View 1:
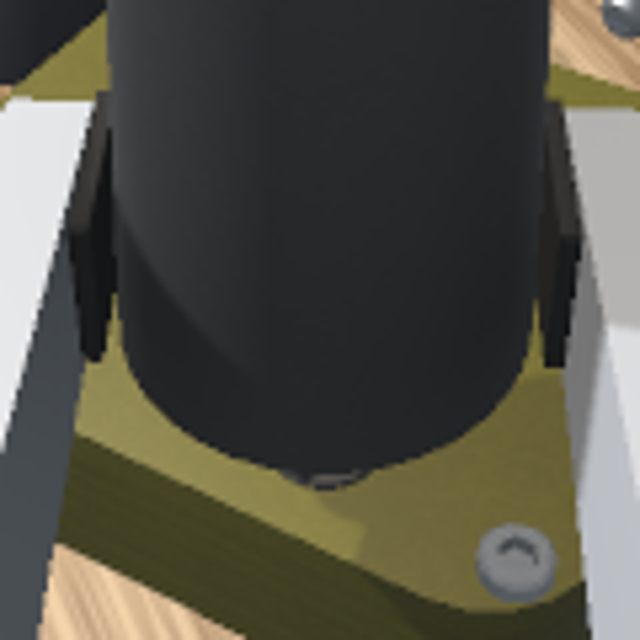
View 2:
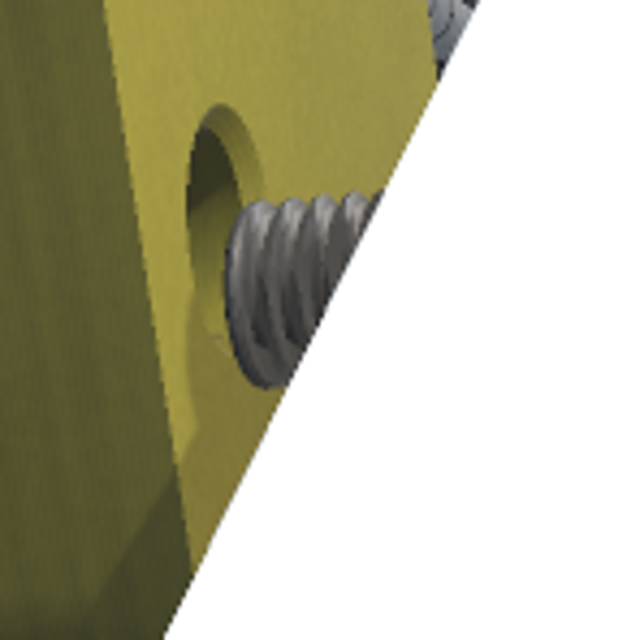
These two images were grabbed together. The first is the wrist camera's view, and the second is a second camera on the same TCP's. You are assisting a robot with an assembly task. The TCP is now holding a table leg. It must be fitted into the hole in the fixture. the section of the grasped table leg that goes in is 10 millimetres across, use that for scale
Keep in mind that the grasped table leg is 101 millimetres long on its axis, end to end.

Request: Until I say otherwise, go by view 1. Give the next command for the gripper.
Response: Shift the table leg 0.8 mm right and 6.3 mm away from the camera. Then guide it straight in.

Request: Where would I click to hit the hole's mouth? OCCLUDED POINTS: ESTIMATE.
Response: (336, 403)

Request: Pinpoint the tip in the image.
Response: (325, 441)

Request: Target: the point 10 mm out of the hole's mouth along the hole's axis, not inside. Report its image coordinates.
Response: (339, 317)

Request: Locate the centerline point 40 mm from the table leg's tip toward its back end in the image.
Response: (329, 35)

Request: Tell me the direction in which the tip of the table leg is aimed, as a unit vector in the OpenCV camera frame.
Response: [-0.02, 0.81, 0.58]

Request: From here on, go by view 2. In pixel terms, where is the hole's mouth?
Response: (231, 230)

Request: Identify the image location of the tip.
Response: (254, 296)

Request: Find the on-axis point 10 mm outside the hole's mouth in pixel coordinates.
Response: (414, 212)

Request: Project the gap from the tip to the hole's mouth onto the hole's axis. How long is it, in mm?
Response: 2.7 mm

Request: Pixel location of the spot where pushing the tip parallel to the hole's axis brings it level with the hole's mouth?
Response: (202, 301)

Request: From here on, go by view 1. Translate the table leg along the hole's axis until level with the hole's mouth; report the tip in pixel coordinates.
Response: (324, 464)
